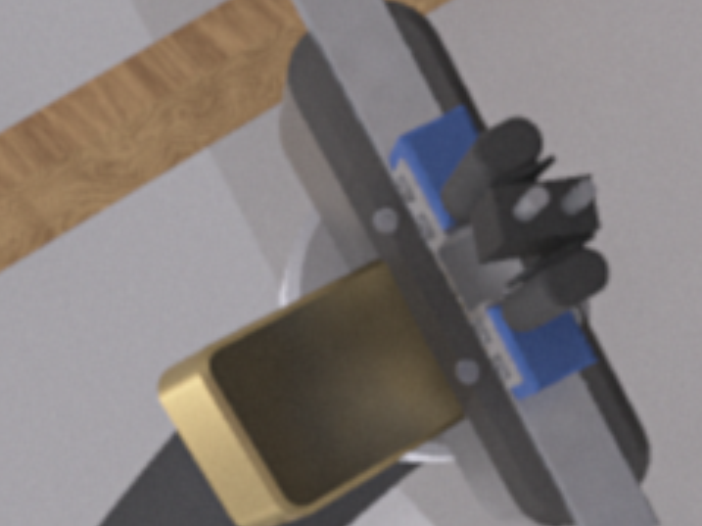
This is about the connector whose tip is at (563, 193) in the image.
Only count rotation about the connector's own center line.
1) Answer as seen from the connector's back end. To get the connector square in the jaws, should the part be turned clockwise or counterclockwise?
Clockwise
